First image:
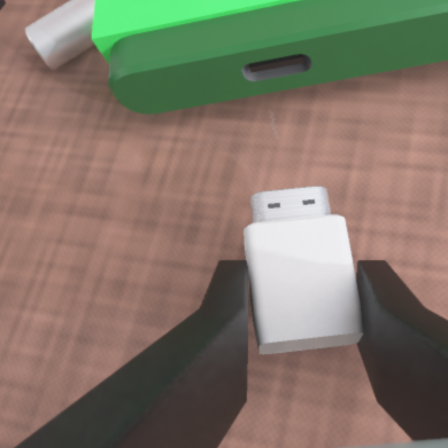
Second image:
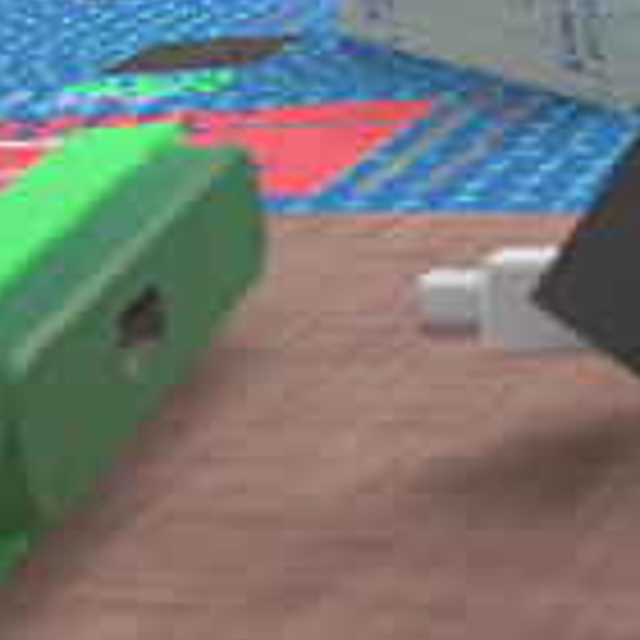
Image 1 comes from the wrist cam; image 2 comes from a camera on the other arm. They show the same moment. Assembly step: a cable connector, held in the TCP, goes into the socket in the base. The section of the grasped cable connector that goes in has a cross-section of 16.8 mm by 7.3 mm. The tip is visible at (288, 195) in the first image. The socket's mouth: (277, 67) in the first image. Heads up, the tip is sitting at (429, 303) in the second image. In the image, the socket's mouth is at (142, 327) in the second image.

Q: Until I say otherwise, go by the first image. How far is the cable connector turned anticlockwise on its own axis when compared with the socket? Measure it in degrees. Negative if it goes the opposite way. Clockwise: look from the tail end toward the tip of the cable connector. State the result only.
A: -13.6
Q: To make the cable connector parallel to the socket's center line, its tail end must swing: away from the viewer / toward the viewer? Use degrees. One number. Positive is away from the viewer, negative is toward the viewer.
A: -4.3
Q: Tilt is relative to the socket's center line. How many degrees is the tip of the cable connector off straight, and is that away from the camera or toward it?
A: 4.3°, toward the camera
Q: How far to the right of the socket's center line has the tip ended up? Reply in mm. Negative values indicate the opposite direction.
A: 0.0
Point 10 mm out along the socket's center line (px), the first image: (279, 101)
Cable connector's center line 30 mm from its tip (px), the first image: (308, 332)
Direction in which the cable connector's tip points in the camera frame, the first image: [-0.11, -0.88, 0.46]
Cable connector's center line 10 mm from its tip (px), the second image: (512, 301)
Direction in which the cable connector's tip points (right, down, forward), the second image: [-1.00, 0.02, -0.01]
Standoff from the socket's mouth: 34.9 mm
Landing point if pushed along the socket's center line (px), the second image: (142, 328)
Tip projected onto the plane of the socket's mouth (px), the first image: (277, 68)
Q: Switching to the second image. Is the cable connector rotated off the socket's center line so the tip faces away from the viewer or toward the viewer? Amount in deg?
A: Toward, 3.7 deg
